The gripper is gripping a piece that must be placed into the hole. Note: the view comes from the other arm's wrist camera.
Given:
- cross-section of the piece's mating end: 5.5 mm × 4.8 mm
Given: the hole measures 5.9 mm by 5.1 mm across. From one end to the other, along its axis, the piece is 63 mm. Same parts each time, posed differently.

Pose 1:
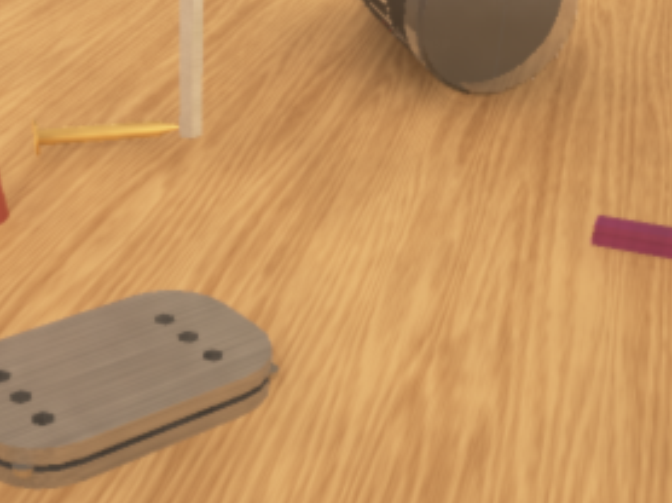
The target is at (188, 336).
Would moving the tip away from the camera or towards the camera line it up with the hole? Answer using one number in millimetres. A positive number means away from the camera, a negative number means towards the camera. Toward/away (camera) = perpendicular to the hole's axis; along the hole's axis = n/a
0.0
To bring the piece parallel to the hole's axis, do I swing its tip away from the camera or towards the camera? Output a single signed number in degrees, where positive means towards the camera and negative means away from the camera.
0.0
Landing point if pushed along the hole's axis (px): (188, 336)
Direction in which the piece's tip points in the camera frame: [0.02, 0.84, 0.54]

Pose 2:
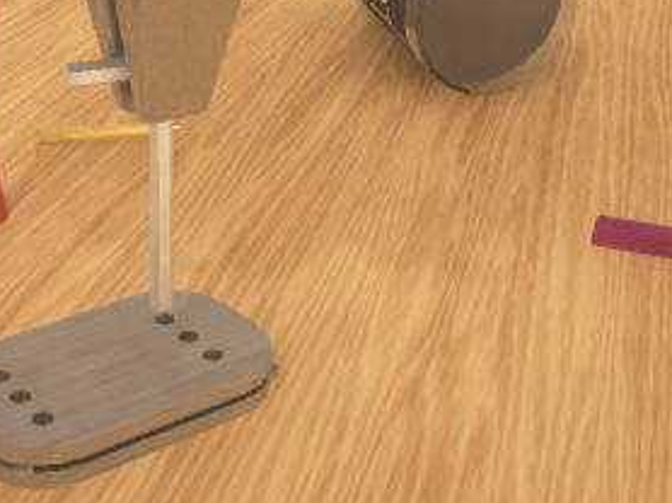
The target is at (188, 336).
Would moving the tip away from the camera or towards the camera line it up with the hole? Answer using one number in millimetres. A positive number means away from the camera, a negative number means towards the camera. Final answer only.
4.0
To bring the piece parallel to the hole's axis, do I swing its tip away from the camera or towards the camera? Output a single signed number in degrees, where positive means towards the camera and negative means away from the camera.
0.0
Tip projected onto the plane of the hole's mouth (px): (161, 345)
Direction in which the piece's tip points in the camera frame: [0.02, 0.84, 0.54]
